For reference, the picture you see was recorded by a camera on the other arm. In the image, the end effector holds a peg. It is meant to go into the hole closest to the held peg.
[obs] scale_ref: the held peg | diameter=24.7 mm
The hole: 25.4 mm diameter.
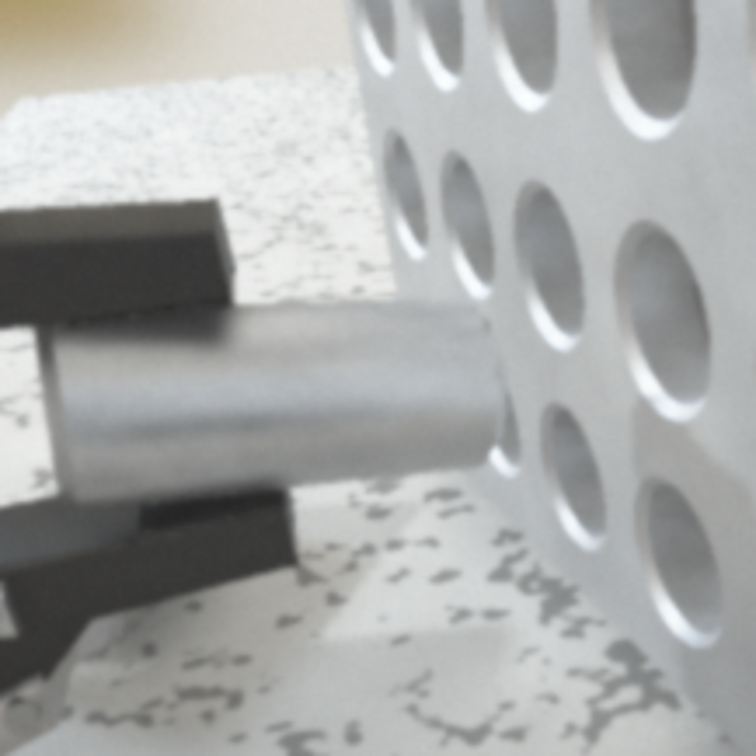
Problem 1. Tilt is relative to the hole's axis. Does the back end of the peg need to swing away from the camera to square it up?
Yes
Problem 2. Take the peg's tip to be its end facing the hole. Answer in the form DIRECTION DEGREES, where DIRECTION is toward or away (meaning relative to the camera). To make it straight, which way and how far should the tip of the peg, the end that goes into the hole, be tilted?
toward 3.5
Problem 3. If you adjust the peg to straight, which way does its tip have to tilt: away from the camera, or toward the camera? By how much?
Toward the camera, 3.5 degrees
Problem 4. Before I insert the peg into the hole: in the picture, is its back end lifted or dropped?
Lifted
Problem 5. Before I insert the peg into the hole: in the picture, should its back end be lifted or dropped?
Dropped
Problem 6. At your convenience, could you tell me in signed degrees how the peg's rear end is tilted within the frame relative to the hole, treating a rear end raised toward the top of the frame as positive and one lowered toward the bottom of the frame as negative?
+8.9°
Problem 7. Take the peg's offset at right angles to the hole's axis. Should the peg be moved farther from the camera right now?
No
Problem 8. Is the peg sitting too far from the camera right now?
Yes
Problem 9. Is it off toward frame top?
No
